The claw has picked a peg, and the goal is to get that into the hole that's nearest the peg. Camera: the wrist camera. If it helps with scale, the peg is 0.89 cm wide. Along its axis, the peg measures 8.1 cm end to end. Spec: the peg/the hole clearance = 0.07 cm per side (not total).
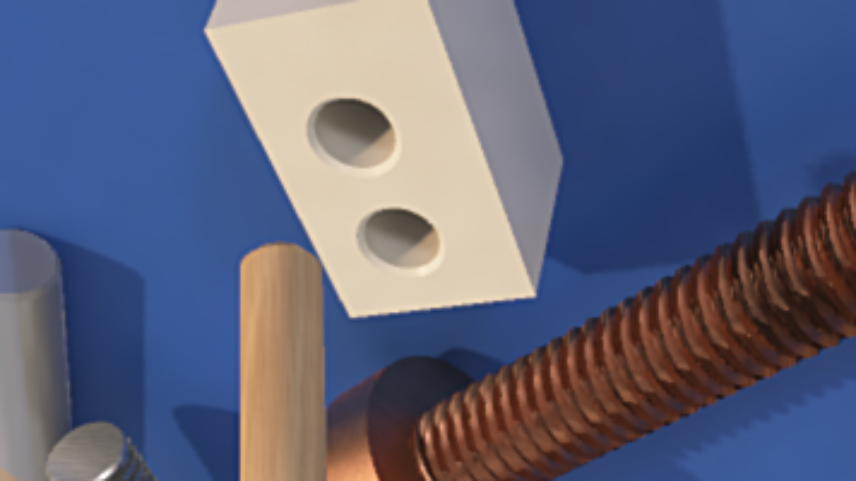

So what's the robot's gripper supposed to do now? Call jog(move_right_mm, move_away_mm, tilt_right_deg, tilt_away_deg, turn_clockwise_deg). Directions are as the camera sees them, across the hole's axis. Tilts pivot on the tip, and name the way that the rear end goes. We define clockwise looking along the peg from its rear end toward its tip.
jog(3.5, 4.1, -16, -9, 0)
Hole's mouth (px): (353, 138)
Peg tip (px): (281, 257)
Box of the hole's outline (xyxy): [312, 102, 394, 172]
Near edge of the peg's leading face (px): (287, 242)
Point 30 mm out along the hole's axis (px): (297, 312)
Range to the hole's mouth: 19.1 cm

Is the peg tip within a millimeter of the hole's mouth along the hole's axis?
No
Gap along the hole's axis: 27 mm
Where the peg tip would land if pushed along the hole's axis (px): (334, 101)
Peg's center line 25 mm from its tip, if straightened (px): (223, 429)
